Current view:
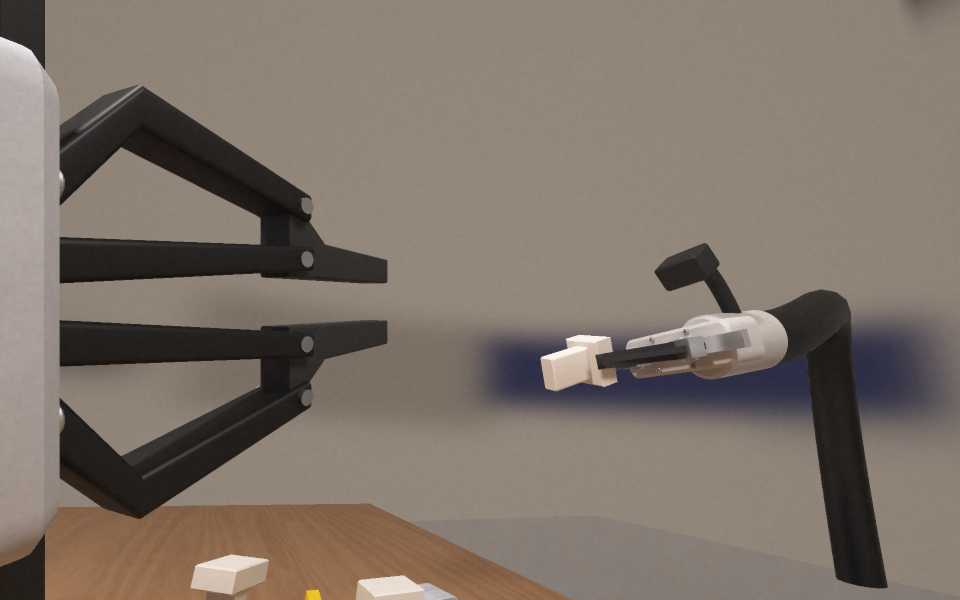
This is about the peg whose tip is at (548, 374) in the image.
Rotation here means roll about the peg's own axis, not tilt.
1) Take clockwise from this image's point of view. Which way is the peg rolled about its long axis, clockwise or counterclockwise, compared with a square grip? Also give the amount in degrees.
14 degrees clockwise
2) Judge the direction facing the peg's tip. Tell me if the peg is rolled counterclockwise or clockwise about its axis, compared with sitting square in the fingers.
Clockwise
